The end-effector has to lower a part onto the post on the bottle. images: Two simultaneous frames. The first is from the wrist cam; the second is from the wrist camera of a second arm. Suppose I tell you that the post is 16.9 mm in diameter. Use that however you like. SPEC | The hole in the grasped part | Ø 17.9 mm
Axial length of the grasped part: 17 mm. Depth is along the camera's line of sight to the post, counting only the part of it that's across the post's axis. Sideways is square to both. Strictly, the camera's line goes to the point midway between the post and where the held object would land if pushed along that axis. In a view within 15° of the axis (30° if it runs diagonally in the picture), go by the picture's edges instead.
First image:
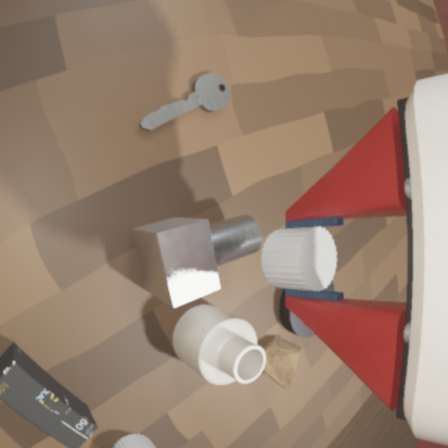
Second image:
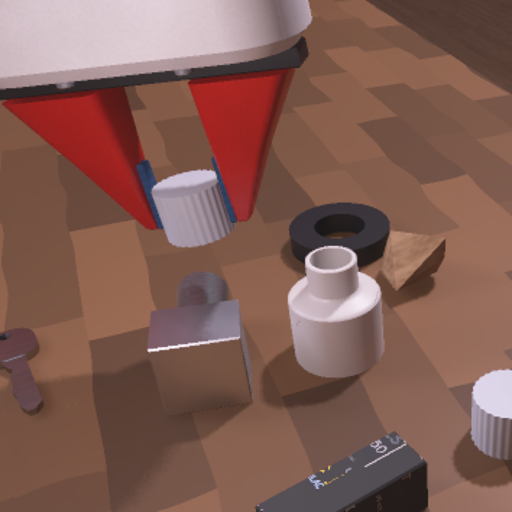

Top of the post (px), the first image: (250,364)
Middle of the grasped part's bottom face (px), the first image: (282,258)
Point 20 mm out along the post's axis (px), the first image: (286,384)
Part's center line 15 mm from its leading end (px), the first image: (314,258)
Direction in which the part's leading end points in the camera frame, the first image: [-0.70, 0.00, 0.71]
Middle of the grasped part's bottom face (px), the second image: (202,231)
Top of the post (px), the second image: (330,258)
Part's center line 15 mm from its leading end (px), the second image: (188,189)
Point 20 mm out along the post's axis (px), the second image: (325,203)
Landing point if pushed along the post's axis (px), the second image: (205,245)
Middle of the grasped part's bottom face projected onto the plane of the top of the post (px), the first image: (272,256)

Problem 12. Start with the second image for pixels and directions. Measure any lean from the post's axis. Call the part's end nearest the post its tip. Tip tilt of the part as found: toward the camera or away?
As found, the tip is tilted 5° toward the camera.

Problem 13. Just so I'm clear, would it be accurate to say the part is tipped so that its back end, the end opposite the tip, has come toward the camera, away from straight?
No

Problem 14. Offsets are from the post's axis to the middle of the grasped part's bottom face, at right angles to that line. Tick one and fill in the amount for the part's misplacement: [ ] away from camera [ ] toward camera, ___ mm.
Away from camera, 19.5 mm

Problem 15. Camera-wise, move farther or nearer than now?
Nearer

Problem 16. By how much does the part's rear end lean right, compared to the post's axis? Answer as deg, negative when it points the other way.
-6

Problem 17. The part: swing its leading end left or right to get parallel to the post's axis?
Left
